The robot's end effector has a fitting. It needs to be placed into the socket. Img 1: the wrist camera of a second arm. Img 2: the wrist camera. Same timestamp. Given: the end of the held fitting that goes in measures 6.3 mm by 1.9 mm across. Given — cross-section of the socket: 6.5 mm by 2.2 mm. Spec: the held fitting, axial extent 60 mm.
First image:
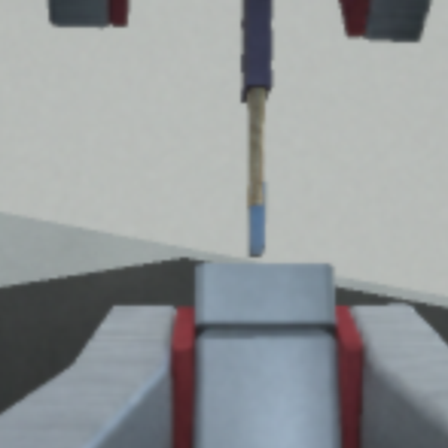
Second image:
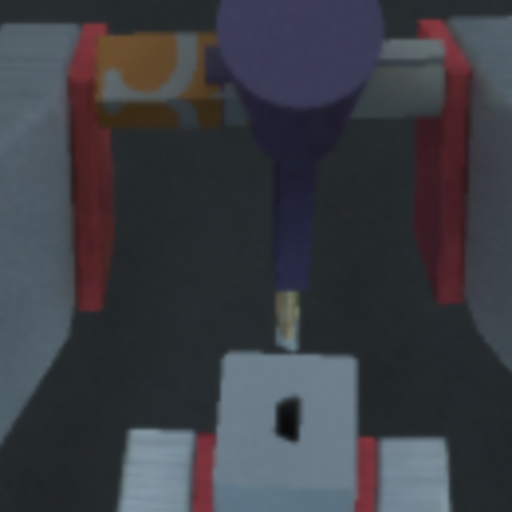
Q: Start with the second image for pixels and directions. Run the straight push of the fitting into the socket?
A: Not yet. Swing the fitting's rear end 20 deg away from the camera, pivoting on its tip. Turn it 4 deg clockwise, as seen from its rear end. Move the fitting 1 mm right and 6 mm towards the camera. Then push it straight in.
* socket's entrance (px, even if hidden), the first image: (262, 300)
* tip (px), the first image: (255, 256)
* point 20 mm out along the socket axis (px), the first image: (259, 155)
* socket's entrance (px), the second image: (287, 418)
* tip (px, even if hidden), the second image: (286, 330)
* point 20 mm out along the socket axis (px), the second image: (292, 294)
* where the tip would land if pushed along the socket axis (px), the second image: (284, 381)
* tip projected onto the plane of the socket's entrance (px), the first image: (256, 318)

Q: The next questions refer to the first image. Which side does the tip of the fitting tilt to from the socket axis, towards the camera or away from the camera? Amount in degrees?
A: 20 deg away

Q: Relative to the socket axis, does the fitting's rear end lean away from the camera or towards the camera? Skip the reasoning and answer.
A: towards
